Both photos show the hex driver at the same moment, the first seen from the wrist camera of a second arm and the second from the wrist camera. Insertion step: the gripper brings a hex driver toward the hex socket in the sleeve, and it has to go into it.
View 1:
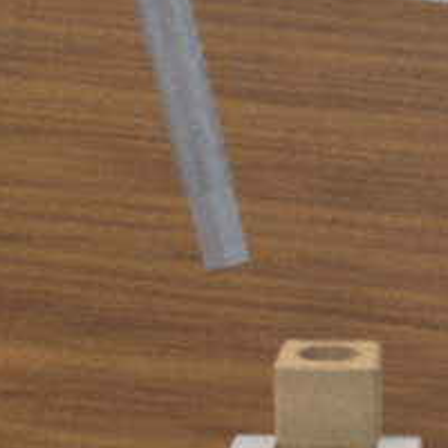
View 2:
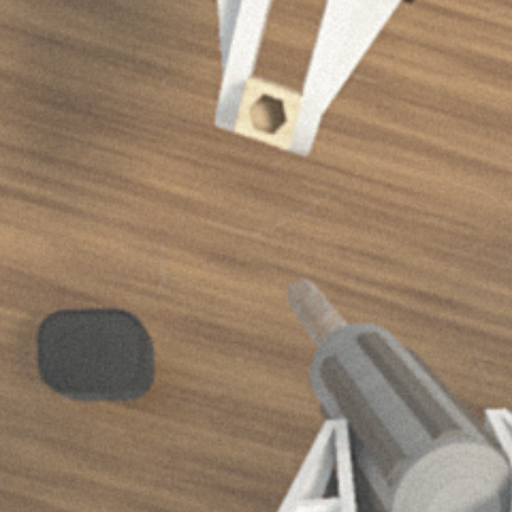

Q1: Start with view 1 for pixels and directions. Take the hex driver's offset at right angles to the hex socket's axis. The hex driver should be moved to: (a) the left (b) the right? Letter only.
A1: b
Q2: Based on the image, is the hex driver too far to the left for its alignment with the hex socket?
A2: Yes
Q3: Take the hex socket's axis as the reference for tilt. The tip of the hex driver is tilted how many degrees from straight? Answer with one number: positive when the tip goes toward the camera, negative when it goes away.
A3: +2°
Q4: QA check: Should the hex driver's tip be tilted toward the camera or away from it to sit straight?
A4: The tip should be tilted 2° away from the camera.
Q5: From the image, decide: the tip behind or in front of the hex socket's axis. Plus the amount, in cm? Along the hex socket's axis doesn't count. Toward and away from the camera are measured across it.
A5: Behind, 3.01 cm
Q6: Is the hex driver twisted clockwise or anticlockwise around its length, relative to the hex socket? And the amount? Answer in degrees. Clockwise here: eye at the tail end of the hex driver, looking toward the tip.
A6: Clockwise, 18 deg
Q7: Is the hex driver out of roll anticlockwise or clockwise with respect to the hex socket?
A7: Clockwise
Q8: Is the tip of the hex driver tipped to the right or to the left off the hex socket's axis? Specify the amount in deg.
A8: Right, 12 deg
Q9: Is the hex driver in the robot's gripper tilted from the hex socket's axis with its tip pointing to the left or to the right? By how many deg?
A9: Right, 12 deg
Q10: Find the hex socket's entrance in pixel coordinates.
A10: (329, 352)
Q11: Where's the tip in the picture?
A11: (227, 266)
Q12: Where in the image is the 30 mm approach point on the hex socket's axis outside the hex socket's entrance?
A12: (326, 56)
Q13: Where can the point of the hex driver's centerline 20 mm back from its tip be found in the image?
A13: (189, 107)
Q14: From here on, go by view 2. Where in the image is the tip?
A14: (301, 293)
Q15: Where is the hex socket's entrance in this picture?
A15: (268, 114)
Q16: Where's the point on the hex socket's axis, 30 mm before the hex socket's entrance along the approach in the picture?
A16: (264, 125)
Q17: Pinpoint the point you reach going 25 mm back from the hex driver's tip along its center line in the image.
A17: (330, 333)
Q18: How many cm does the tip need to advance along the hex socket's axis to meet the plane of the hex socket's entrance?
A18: 0.30 cm
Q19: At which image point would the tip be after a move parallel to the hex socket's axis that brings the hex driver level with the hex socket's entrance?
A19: (301, 290)
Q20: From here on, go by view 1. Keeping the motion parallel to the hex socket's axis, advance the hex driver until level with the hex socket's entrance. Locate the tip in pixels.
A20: (228, 290)
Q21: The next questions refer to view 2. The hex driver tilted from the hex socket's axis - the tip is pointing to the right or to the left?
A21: Left
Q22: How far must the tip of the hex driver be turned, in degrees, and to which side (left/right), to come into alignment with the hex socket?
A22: 11 degrees, right
